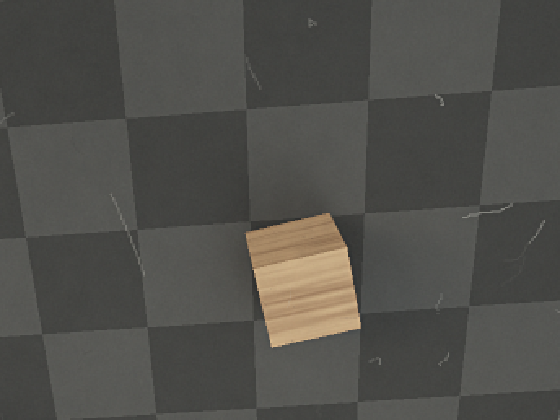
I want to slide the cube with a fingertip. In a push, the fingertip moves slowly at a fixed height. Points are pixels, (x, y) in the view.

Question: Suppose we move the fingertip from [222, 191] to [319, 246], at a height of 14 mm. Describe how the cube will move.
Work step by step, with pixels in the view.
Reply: In the view, it goes mostly right.
The center of mass is at [301, 278]. Projected to the push's height, it's at [303, 286].
The push's line passes above the center of mass.
Pushing right, above the center of mass, turns it clockwise.
Answer: It slides, and turns clockwise by about 15° (seen from above).
